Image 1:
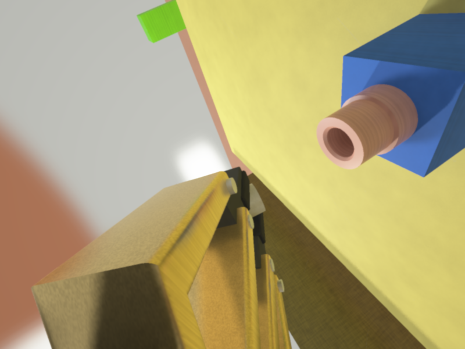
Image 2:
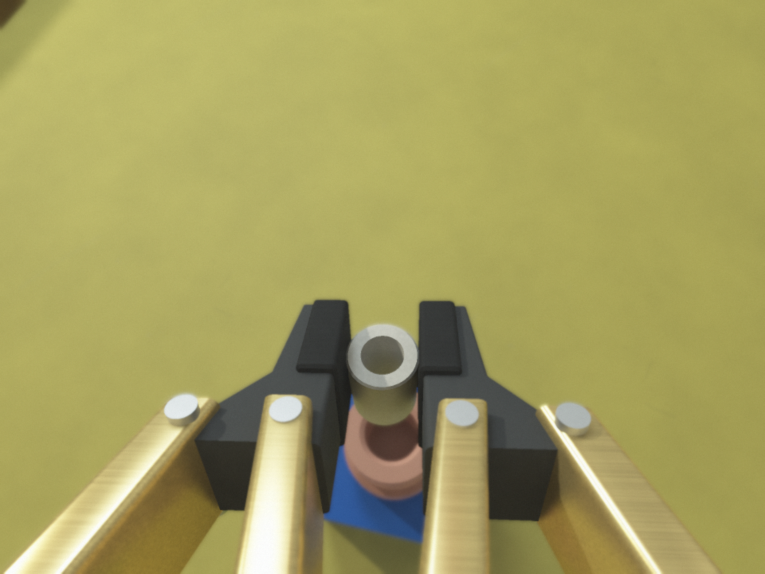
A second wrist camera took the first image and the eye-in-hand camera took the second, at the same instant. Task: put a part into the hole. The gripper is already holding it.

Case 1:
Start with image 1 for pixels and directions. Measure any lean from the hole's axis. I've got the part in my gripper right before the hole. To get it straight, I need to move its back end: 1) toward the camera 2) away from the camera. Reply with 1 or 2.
1

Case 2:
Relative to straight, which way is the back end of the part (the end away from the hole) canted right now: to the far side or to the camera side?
Far side

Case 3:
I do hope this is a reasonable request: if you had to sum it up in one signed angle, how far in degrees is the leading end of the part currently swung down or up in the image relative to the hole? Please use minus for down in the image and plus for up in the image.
-5.9°

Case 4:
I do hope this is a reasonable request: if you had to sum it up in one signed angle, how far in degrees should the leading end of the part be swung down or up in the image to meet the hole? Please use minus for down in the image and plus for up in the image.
+5.9°

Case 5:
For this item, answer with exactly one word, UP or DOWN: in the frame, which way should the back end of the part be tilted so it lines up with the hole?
DOWN

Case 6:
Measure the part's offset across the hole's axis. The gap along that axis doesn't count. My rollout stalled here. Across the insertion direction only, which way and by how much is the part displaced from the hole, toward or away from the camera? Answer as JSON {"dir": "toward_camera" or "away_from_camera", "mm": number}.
{"dir": "toward_camera", "mm": 1.3}

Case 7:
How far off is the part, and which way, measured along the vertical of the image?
1.1 mm toward the bottom
